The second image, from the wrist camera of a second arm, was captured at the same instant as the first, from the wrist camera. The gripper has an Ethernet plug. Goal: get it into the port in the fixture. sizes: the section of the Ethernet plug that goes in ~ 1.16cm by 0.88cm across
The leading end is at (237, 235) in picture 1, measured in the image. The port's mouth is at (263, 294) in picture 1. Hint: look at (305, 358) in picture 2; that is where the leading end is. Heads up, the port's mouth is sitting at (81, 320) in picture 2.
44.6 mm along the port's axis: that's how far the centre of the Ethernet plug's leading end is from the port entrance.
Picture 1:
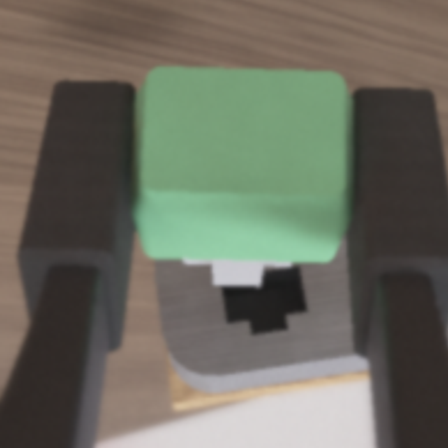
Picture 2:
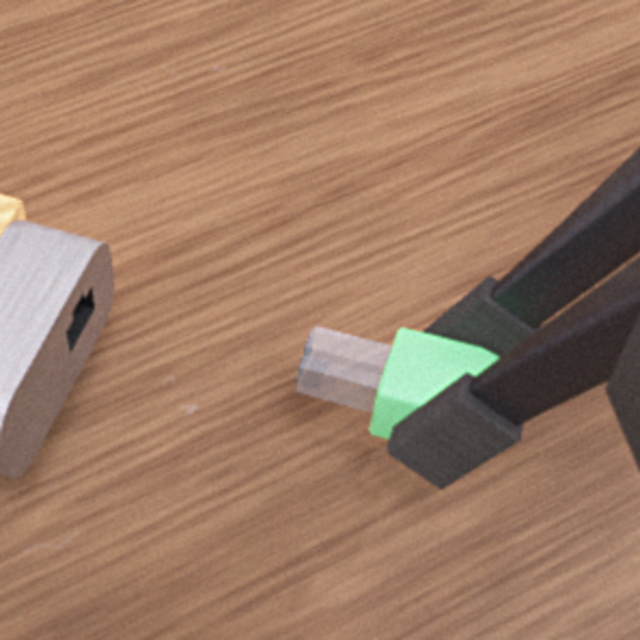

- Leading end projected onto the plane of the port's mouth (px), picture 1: (235, 313)

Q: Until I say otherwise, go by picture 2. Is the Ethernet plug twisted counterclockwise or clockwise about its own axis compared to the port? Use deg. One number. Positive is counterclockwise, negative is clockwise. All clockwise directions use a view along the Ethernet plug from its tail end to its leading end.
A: -10

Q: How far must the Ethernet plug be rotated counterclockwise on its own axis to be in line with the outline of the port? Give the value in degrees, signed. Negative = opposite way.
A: 10

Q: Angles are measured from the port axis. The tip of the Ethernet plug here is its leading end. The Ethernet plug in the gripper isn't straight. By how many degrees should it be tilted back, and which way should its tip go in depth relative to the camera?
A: 2°, tip toward the camera

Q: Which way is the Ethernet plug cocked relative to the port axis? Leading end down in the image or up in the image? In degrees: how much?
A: Down, 1 degree
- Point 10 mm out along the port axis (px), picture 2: (127, 333)
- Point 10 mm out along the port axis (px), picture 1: (265, 279)
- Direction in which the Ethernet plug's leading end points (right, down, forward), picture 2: [-0.93, -0.26, 0.27]

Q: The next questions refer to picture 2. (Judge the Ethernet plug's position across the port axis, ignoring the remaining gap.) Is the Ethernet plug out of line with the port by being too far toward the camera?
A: No

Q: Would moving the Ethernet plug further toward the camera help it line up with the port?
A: Yes

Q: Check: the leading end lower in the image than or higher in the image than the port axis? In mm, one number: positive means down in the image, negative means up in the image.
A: -5.1

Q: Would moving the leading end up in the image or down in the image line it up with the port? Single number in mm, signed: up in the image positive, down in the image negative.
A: -5.1
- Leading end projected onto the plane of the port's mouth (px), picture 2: (89, 295)

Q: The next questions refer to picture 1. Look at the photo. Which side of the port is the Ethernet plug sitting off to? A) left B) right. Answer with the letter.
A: A

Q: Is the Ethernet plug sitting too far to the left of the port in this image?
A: Yes
